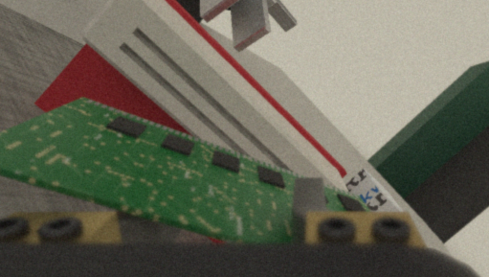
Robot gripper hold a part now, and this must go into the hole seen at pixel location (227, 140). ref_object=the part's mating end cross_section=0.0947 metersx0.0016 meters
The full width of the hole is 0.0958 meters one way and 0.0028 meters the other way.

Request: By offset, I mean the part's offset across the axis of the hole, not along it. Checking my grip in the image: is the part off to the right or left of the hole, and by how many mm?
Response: Right, 2.9 mm

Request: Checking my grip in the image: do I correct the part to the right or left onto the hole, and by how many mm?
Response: Left, 2.9 mm

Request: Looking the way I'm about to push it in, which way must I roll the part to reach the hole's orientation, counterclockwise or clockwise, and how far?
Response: Clockwise, 23°.

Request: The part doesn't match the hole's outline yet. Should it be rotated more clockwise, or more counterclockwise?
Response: It should be rotated more clockwise.

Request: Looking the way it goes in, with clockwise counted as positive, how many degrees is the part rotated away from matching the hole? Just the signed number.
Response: -23

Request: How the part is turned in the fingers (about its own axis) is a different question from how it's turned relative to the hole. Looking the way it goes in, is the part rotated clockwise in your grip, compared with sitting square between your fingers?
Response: Yes

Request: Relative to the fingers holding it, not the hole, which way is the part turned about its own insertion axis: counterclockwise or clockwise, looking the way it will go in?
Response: Clockwise

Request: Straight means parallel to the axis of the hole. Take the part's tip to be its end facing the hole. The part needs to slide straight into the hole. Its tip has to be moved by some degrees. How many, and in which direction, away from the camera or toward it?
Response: 3 degrees, toward the camera.

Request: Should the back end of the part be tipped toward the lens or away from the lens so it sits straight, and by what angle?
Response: Away from the lens, 3°

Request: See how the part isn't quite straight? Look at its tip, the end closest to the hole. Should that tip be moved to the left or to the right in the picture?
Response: Right

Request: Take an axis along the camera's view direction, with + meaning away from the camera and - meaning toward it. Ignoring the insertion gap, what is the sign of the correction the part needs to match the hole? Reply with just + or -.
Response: +

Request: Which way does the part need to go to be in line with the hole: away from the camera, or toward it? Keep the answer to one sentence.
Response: It needs to go away from the camera.
